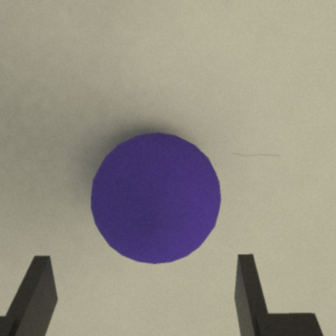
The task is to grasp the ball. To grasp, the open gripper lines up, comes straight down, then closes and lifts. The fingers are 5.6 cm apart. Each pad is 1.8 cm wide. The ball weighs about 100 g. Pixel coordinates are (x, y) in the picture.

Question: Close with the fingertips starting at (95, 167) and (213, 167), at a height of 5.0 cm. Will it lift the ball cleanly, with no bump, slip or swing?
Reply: No
